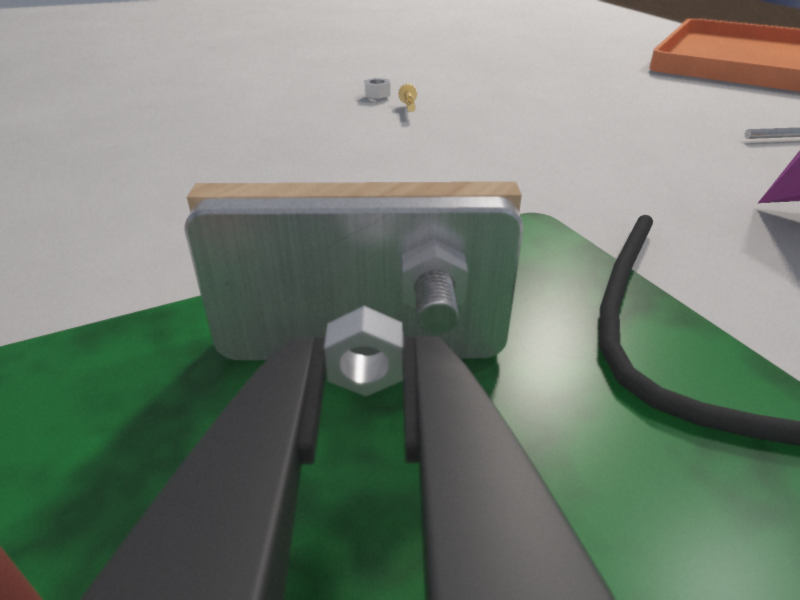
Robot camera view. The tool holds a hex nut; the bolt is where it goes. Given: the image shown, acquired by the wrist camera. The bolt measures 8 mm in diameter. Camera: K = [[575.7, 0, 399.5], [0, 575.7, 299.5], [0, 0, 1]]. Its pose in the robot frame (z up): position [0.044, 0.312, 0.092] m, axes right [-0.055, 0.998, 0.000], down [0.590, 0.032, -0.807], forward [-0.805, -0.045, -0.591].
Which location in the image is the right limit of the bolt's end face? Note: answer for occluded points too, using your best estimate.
(458, 318)

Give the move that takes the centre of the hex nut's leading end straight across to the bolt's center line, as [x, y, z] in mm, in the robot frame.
[-0.9, 13.2, -0.4]

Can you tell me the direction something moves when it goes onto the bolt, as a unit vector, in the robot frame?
[-1.00, -0.07, 0.00]

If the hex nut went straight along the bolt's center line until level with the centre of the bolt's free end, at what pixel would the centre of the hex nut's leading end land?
(366, 317)

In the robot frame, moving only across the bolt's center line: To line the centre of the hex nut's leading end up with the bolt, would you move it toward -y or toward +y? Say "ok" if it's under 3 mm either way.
+y

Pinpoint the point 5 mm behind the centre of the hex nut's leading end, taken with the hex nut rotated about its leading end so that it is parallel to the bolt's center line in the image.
(364, 357)

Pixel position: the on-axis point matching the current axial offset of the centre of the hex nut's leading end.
(440, 339)

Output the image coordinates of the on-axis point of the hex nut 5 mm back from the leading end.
(364, 357)

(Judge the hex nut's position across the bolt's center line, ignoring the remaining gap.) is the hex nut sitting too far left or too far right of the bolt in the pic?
too far left

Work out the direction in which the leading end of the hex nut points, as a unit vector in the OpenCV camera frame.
[-0.01, -0.59, 0.81]

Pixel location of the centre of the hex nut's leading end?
(365, 338)

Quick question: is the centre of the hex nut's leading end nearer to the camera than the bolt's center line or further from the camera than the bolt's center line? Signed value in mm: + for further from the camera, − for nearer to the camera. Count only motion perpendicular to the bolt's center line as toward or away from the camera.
-0.7

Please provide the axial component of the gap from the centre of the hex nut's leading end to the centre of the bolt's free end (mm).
6.0

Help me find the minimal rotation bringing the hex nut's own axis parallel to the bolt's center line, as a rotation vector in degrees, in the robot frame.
[0, 0, 0]

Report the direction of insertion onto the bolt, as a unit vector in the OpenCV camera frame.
[-0.01, -0.59, 0.81]
